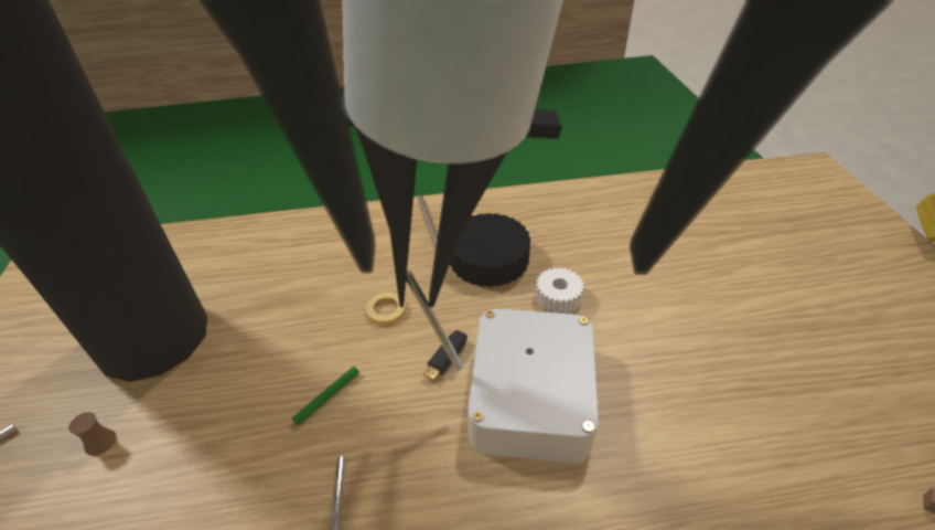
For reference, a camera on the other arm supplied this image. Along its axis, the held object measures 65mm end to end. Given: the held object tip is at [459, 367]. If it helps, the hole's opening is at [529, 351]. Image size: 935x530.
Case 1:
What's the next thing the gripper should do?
Swing the held object's top 21.7 deg to the right and 9.7 deg toward the viewer, pivoting on its tip. Move the held object 38 mm to the right and 16 mm away from the viewer. Then push it straight in.
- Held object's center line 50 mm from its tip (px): [420, 296]
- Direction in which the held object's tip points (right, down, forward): [0.38, 0.78, 0.49]
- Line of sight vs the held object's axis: 51.4 deg
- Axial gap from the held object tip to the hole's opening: 5 mm
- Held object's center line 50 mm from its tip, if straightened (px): [456, 303]
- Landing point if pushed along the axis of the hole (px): [460, 373]
